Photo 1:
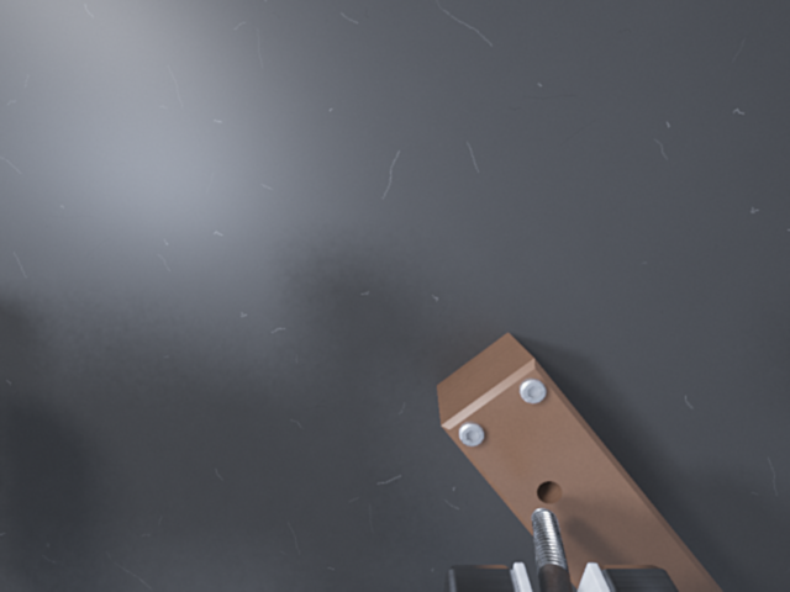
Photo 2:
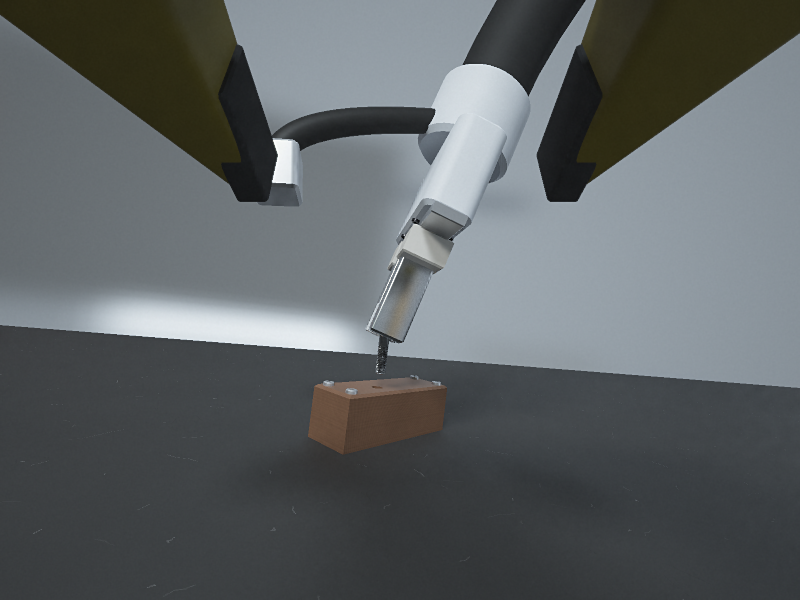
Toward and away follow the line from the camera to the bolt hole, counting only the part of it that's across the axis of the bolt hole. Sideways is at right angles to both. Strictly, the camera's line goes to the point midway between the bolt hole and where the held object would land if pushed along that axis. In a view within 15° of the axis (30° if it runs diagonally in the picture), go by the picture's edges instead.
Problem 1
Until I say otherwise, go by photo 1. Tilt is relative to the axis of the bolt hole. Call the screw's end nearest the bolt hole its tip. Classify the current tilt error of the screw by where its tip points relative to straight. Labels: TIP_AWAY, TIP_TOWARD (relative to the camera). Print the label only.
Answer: TIP_AWAY

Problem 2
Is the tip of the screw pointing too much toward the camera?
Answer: No

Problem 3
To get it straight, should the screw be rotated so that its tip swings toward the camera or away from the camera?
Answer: Toward the camera

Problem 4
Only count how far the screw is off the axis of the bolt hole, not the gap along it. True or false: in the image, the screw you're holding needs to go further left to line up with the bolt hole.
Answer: False

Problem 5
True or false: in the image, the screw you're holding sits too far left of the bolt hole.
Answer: True

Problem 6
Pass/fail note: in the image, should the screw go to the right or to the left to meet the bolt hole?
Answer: To the right

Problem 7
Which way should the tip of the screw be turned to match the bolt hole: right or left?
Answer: Left

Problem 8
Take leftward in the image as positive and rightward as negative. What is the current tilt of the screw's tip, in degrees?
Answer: -10.0°

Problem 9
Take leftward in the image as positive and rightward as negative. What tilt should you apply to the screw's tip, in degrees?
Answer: 10.0°
